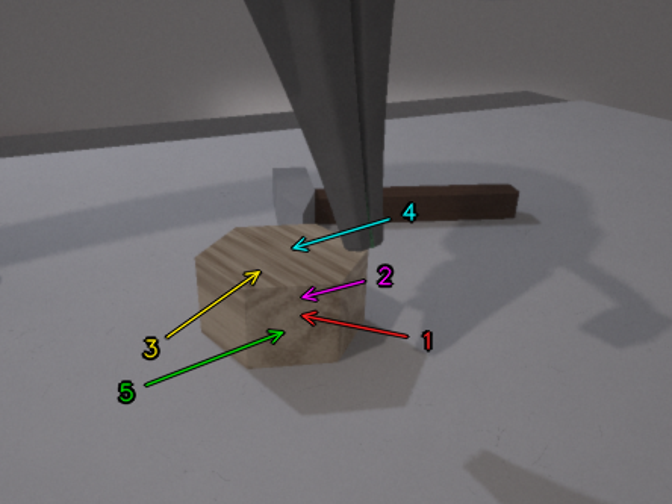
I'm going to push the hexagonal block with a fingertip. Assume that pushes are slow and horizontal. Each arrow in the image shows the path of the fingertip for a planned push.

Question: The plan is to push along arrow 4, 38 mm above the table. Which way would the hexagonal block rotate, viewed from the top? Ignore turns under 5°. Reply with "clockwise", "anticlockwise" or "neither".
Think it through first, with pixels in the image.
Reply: The push goes from [389, 219] to [293, 247].
In the image, it goes mostly left.
The center of mass is at [283, 290]. Projected to the push's height, it's at [283, 263].
The push's line passes above the center of mass.
Pushing left, above the center of mass, turns it counterclockwise.
Answer: anticlockwise
